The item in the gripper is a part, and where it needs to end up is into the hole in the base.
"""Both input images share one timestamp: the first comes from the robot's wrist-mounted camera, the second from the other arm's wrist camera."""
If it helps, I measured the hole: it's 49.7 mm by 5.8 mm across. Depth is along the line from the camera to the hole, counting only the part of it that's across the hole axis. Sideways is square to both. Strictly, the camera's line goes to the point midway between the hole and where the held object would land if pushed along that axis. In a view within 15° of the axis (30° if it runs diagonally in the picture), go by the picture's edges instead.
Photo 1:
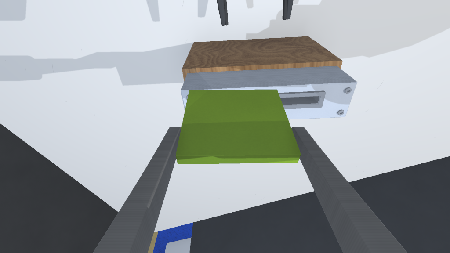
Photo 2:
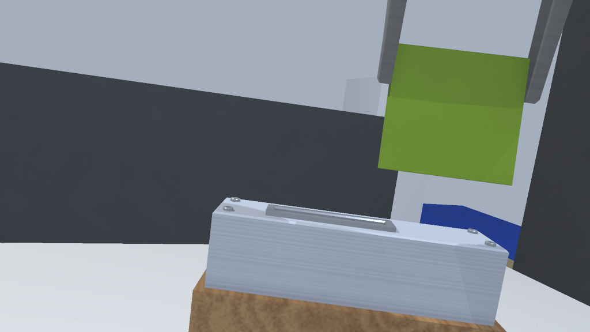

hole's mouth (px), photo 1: [284, 101]
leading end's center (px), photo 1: [233, 93]
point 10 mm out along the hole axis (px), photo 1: [288, 108]
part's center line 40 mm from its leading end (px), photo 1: [237, 145]
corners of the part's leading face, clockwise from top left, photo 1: [189, 89], [277, 89], [275, 97], [190, 97]
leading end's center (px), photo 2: [443, 176]
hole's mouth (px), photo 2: [330, 215]
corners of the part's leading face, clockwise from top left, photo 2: [377, 168], [379, 168], [512, 185], [505, 184]
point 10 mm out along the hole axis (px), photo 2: [333, 193]
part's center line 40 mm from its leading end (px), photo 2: [457, 72]
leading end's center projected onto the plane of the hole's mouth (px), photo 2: [431, 242]
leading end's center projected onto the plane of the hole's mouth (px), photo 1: [231, 75]

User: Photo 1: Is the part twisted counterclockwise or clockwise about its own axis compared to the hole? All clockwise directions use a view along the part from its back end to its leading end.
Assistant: clockwise

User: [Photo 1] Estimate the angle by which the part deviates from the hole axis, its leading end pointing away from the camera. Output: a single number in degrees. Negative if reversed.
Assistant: -6

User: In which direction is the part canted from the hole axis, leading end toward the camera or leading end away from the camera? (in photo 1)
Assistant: toward

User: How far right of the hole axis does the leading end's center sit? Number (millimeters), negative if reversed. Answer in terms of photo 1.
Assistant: -29

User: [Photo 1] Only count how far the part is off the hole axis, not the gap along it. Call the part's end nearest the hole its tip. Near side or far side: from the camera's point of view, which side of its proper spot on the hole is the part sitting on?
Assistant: Near side
